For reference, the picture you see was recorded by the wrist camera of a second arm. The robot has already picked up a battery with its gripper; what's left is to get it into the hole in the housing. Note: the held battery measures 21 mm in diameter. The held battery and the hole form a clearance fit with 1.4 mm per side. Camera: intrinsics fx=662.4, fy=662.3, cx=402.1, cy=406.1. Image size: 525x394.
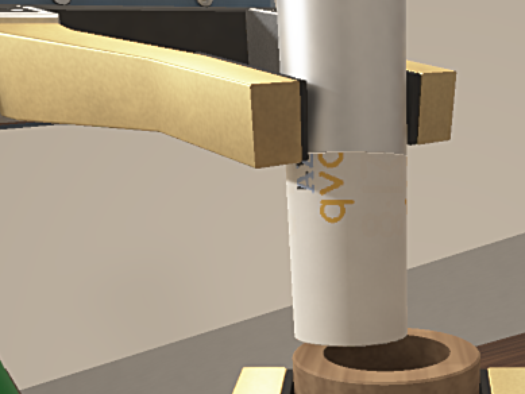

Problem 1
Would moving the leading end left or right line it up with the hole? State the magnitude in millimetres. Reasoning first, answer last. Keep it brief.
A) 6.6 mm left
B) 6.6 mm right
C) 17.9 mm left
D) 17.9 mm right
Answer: Leading end at x=351, y=336, hole at x=386, y=351
Gap along the axis ≈ 2.4 mm
Pushed straight in, it lands at x=351, y=348
Its miss has a component of 35.0 px left
Scale that way ≈ 5.33 px/mm
Offset = 35.0 / 5.33 = 6.6 mm
Answer: B

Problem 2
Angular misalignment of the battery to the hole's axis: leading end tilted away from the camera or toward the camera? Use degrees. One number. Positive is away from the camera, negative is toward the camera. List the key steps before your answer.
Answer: Leading end at x=351, y=336
50 mm back along its center line: x=342, y=37
If it were straight, that would be at x=342, y=32
The difference has a component of 3.8 px away from the camera
At about 0.94 px/mm, that's 3.8 / 0.94 = 4.0 mm
Its back end leans asin(4.0 / 50) = 5° that way, so its leading end points toward the camera
Answer: -5
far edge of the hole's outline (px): x=385, y=333
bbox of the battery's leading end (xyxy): [295, 326, 406, 347]
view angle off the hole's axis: 73°
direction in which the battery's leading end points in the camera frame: [0.01, 0.96, 0.30]
